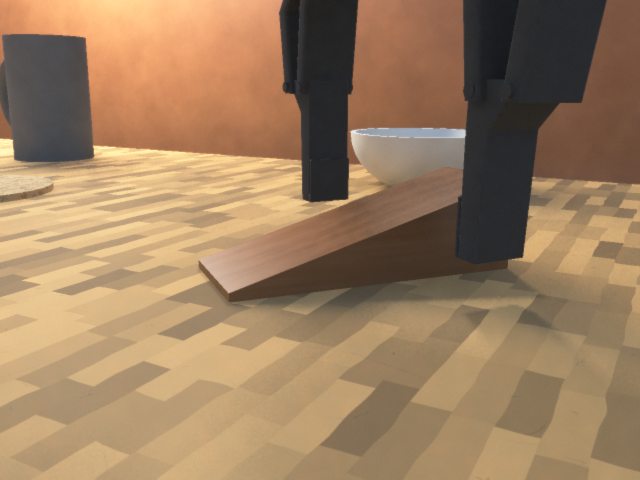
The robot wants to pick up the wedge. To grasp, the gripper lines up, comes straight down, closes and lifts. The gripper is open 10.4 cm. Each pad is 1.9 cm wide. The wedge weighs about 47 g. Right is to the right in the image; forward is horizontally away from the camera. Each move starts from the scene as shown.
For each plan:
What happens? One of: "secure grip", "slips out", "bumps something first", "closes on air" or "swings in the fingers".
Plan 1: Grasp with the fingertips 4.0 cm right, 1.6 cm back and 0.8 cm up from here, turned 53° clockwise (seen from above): slips out
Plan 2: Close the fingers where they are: secure grip
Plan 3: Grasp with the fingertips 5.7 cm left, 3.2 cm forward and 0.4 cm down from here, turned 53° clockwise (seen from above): closes on air
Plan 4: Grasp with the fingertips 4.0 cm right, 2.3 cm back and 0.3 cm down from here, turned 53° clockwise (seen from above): slips out
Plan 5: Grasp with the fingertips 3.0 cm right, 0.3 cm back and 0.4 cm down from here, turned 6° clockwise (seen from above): secure grip
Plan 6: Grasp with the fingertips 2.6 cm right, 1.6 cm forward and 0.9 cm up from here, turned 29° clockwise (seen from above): slips out
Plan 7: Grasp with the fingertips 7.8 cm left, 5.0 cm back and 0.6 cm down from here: closes on air
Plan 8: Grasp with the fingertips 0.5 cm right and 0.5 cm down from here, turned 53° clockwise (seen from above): bumps something first
